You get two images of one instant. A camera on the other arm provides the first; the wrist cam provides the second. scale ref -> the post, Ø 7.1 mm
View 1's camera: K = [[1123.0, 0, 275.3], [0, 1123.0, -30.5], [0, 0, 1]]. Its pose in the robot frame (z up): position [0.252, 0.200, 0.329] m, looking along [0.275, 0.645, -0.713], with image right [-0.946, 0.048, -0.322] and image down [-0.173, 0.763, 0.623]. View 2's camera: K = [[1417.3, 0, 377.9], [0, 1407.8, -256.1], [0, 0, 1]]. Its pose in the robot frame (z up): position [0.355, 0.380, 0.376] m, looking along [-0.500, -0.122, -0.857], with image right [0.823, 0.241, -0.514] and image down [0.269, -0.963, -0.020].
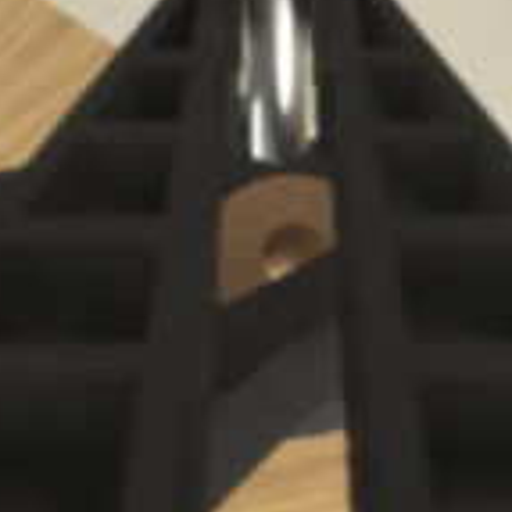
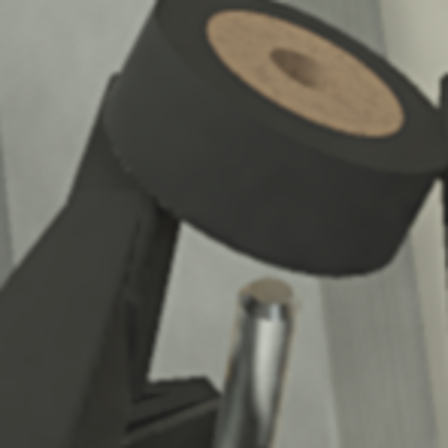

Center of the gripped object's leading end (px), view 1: (296, 255)
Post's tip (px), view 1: (277, 148)
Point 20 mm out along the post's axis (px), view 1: (277, 268)
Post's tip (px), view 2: (271, 290)
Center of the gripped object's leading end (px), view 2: (251, 174)
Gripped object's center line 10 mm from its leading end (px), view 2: (293, 95)
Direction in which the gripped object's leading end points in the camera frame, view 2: [-0.45, 0.88, 0.13]
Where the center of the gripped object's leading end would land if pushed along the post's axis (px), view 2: (232, 287)
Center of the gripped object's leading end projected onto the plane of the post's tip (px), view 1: (297, 169)
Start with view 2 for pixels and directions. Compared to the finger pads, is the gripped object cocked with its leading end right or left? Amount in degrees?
Left, 27 deg
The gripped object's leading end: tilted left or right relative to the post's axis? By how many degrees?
Left, 17 deg
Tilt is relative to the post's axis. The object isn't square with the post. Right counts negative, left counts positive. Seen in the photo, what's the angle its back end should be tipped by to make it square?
17°
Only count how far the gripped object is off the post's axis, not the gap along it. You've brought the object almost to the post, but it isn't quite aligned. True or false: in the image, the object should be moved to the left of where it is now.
False
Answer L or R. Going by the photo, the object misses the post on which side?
L
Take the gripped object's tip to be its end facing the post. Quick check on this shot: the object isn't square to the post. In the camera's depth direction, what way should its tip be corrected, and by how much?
Away from the camera, 6°
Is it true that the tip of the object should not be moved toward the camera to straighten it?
Yes
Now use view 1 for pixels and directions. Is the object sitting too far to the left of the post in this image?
No
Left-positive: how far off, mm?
-2.4 mm
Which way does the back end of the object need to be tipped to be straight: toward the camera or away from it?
The back end needs to be tipped toward the camera.
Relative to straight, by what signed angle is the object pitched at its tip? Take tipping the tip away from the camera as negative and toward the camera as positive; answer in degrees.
+17°
